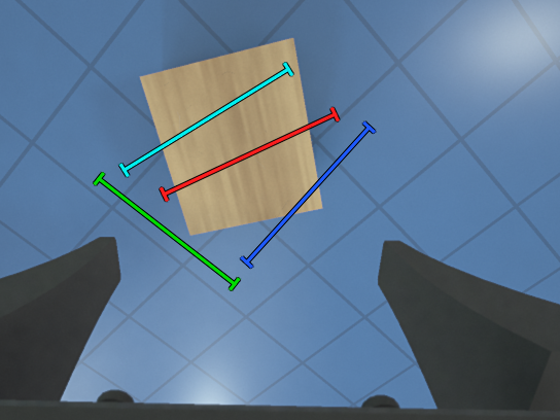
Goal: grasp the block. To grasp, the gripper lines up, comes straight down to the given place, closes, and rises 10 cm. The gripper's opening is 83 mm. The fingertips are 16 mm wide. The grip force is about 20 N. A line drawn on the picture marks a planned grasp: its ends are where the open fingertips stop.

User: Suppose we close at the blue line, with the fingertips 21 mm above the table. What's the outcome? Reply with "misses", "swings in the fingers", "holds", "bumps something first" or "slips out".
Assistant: slips out
